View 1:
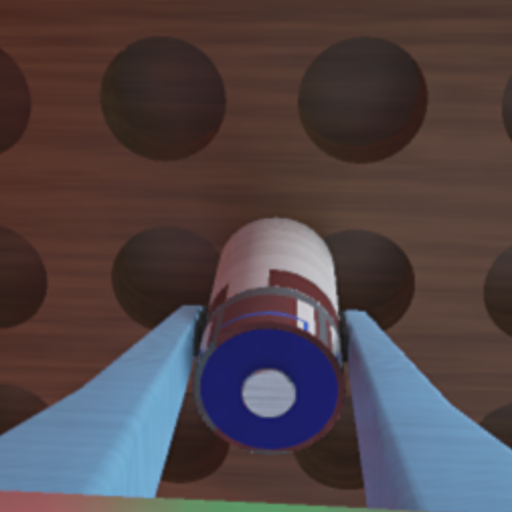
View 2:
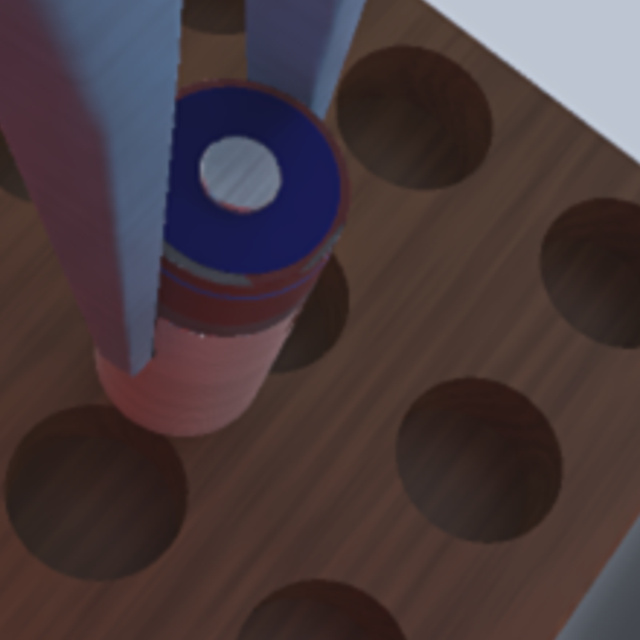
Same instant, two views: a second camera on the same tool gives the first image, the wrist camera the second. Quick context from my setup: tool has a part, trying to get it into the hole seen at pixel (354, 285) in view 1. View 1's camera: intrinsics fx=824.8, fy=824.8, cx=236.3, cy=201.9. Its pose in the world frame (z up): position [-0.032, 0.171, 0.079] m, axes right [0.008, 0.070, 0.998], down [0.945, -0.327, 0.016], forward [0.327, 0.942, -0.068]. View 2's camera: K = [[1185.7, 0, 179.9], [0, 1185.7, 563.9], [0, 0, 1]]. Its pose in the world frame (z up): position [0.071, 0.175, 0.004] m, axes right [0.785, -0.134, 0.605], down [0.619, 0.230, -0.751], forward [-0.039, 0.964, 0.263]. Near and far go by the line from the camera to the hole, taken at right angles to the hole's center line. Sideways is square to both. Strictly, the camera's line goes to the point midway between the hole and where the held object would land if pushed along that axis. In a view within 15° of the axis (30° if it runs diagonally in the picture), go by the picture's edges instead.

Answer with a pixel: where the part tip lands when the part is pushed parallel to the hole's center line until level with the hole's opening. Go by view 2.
(178, 359)
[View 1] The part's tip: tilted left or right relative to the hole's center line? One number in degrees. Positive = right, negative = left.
0
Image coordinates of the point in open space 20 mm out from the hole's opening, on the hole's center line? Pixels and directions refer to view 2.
(294, 229)
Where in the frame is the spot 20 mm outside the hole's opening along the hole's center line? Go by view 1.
(360, 326)
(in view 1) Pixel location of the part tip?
(275, 271)
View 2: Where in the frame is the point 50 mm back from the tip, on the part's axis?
(239, 178)
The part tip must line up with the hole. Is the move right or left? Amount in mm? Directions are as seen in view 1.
Right, 17.6 mm
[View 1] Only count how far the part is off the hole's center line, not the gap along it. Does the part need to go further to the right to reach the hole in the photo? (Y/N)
Y
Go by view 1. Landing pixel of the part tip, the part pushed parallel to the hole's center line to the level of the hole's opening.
(276, 269)
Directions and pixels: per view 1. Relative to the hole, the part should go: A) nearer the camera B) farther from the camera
B
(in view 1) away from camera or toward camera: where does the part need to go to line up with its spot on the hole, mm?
away from camera, 4.8 mm
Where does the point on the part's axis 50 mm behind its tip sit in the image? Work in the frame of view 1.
(268, 390)
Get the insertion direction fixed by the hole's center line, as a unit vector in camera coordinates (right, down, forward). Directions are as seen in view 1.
[0.07, -0.33, 0.94]
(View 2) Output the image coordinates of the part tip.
(179, 356)
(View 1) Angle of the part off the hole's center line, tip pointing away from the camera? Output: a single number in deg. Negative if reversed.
0
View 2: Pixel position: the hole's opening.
(265, 292)
